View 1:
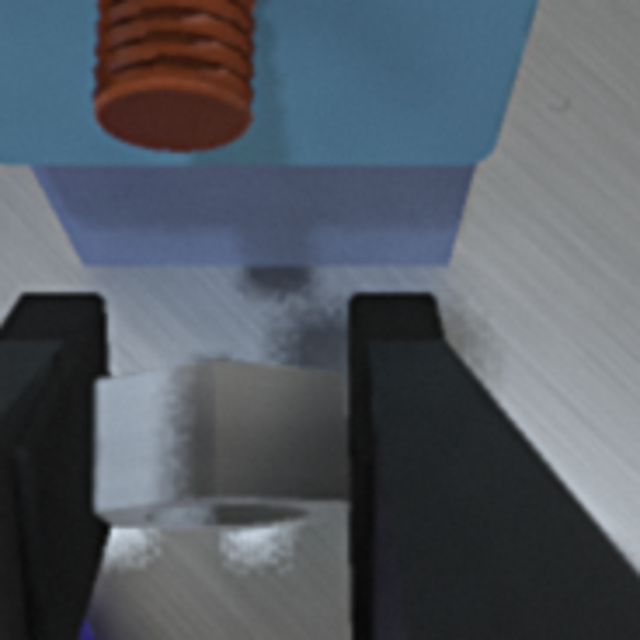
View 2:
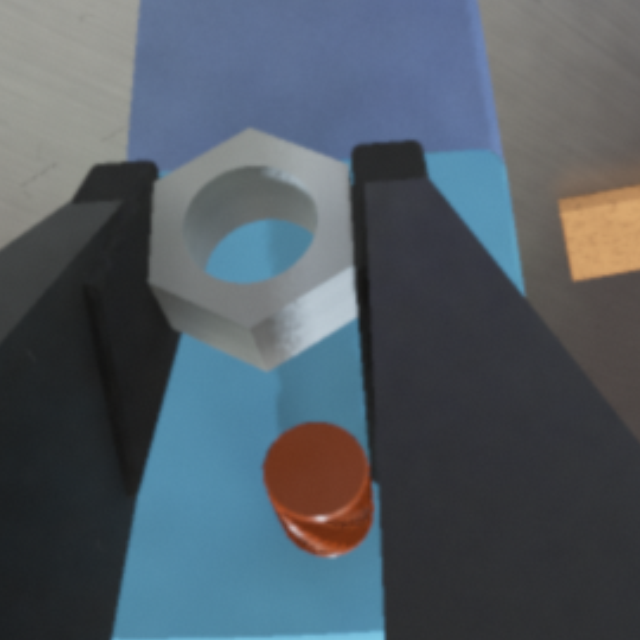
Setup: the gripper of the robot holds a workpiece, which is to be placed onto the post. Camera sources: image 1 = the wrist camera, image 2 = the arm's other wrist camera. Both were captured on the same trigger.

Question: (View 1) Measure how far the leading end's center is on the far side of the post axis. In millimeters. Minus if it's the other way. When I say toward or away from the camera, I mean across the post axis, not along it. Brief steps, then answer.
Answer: View 1: leading end at [225, 389], post at [172, 122]
View 2: leading end at [266, 273], post at [315, 469]
Let g be the gap along the axis, d the offset away from view 1's camera, and s the offset to the right in view 1
s ≈ 4.6 mm
In view 1 it looks 21.2 mm out along the axis: 0.91 g + 0.42 d - 0.01 s = 21.2
In view 2 it looks 20.5 mm out along the axis: 0.3 g + 0.9 d + 0.31 s = 20.5
Solving: g = 16.0 mm, d = 15.8 mm
Answer: 15.8
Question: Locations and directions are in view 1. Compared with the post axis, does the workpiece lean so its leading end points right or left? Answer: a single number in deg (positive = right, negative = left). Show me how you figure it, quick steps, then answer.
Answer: Leading end at [225, 389]
10 mm back along its center line: [227, 513]
If it were straight, that would be at [222, 512]
The difference has a component of 4.8 px right
At about 12.7 px/mm, that's 4.8 / 12.7 = 0.4 mm
Its back end leans asin(0.4 / 10) = 2° that way, so its leading end points left
Answer: -2
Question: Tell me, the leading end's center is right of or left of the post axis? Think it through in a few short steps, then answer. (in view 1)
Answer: Leading end at [225, 389], post at [172, 122]
Gap along the axis ≈ 16.1 mm
Pushed straight on, it lands at [229, 203]
Its miss has a component of 59.2 px right
Scale that way ≈ 12.76 px/mm
Offset = 59.2 / 12.76 = 4.6 mm
Answer: right
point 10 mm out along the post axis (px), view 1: [167, 251]
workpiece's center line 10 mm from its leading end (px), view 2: [249, 223]
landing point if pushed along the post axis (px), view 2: [283, 337]
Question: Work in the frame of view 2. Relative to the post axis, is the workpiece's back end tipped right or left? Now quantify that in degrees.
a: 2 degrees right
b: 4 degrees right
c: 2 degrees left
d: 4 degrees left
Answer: c
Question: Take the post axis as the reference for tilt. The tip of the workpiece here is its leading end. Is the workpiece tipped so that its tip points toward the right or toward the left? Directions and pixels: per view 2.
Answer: Its tip points toward the right.
